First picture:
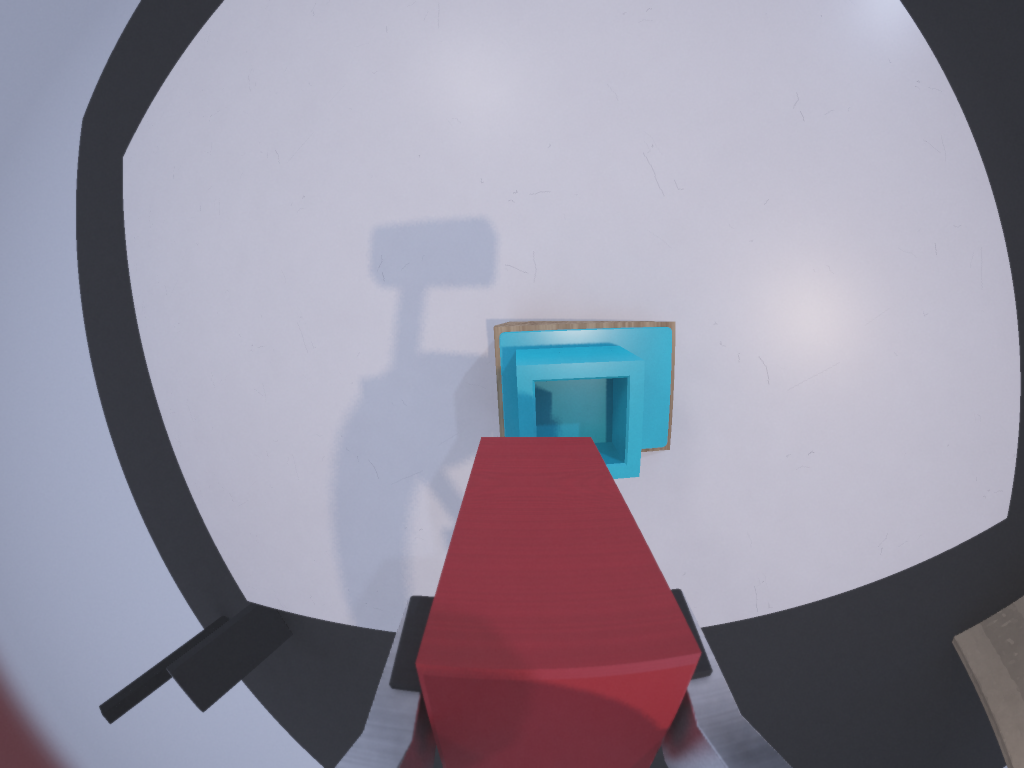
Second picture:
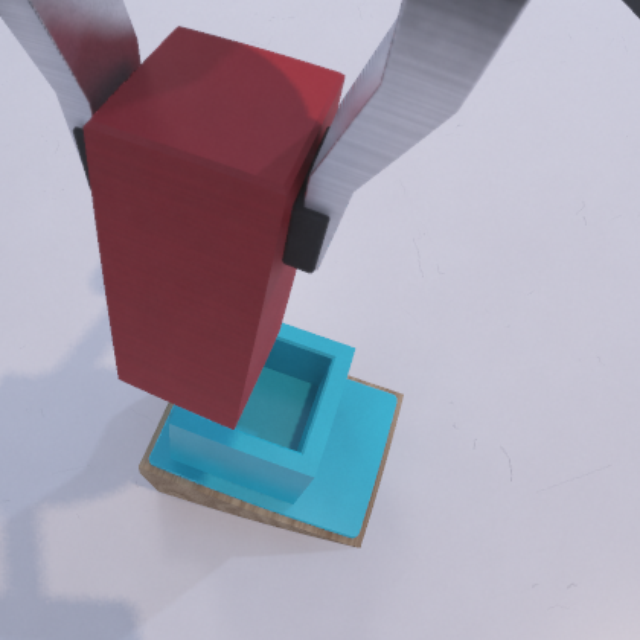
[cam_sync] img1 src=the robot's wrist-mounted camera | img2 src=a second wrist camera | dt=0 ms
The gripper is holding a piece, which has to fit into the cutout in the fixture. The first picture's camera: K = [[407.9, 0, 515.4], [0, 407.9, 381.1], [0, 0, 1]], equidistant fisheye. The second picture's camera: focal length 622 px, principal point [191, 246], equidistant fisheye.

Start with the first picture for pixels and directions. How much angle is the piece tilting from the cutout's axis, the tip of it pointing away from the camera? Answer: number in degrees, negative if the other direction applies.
2.9
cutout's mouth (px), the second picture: [267, 385]
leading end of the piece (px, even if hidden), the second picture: [201, 356]
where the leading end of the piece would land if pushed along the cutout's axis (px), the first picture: [532, 453]
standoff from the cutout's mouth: 30.7 mm

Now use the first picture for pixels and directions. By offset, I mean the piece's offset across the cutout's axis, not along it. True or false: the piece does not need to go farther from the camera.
True
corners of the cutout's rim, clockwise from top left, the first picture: [534, 382], [627, 378], [625, 463], [537, 469]
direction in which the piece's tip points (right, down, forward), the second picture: [-0.03, 0.63, 0.78]
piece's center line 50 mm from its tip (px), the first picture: [541, 564]
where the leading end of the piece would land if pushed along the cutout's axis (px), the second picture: [198, 392]
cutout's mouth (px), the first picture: [582, 425]
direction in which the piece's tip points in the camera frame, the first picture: [0.01, -0.18, 0.98]
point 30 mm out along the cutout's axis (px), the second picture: [278, 349]

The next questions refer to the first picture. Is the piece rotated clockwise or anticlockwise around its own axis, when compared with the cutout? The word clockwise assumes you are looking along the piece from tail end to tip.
clockwise

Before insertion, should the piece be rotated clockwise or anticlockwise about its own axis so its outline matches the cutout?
anticlockwise
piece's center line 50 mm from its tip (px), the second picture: [209, 261]
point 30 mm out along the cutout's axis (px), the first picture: [594, 451]
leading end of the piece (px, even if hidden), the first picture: [535, 485]

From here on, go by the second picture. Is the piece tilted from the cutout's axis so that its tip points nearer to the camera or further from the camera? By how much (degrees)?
nearer, 2.9°

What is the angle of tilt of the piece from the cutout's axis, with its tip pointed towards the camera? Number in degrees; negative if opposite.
2.9
